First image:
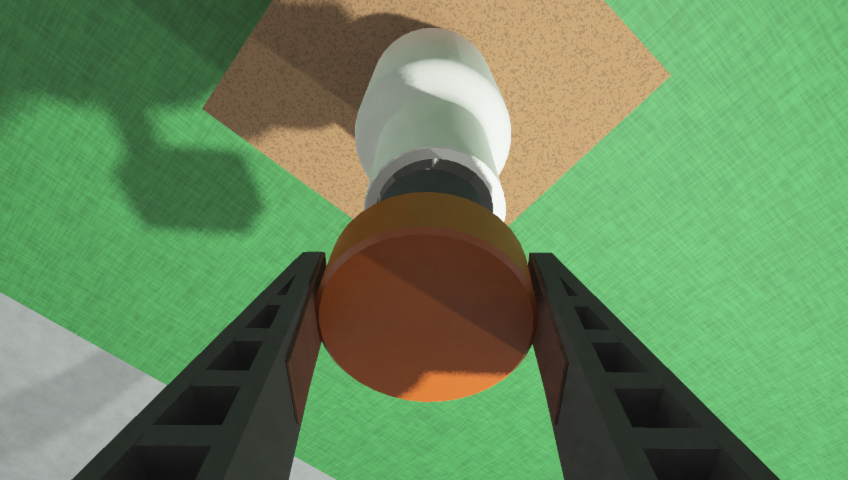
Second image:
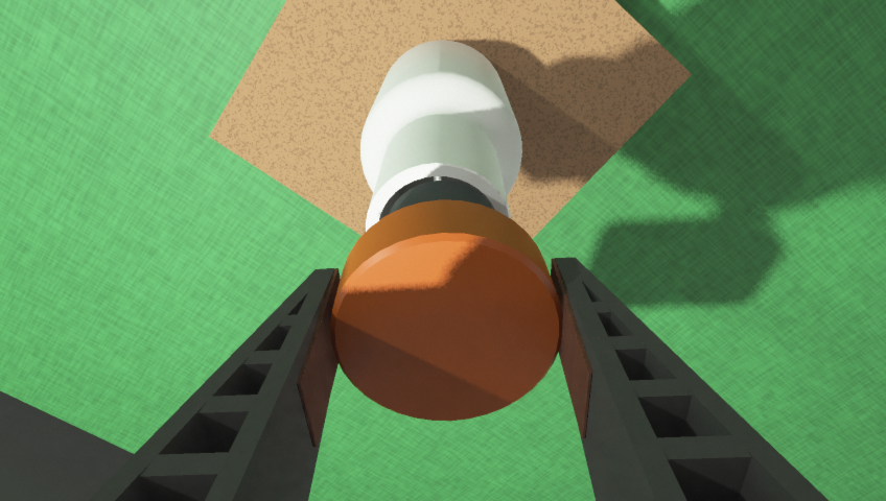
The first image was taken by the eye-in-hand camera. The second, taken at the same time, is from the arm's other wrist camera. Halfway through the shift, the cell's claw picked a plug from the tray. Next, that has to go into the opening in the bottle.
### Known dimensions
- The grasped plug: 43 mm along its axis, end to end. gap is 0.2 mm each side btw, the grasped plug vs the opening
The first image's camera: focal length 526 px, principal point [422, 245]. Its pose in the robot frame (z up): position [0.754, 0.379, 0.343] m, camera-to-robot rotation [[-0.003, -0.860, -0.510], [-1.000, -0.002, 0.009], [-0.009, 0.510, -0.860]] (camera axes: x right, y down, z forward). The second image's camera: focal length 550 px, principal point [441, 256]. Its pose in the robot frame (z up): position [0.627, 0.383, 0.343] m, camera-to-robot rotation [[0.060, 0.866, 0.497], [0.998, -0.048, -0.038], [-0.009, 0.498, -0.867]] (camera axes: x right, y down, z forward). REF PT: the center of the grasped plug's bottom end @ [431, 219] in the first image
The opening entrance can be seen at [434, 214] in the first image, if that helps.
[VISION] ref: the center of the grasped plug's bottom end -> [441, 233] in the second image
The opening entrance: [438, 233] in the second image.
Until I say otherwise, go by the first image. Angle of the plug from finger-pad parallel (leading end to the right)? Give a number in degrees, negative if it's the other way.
2
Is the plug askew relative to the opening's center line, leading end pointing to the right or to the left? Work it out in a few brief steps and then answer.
Leading end at [431, 219]
30 mm back along its center line: [427, 287]
If it were straight, that would be at [432, 286]
The difference has a component of 4.9 px to the left
At about 4.75 px/mm, that's 4.9 / 4.75 = 1.0 mm
Its rear end leans asin(1.0 / 30) = 2° that way, so its leading end points to the right
So: Right
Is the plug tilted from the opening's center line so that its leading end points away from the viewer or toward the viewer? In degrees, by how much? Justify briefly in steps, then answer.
If it were straight, the plug would be seen about 28° from end-on
It's seen about 28° from end-on
Its rear end leans 28 - 28 = 0°
So: 0°
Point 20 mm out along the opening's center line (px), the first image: [435, 254]
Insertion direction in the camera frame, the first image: [0.01, -0.51, 0.86]
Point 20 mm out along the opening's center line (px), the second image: [437, 275]
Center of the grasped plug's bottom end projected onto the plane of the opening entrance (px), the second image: [441, 230]
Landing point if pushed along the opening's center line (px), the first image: [431, 216]
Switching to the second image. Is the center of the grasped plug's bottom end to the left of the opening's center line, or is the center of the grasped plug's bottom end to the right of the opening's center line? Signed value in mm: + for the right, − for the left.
0.7
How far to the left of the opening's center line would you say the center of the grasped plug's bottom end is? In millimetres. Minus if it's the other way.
-0.7
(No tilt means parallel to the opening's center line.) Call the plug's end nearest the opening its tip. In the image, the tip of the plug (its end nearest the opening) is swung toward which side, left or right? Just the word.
left
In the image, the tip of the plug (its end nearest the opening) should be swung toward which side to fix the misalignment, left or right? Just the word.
right
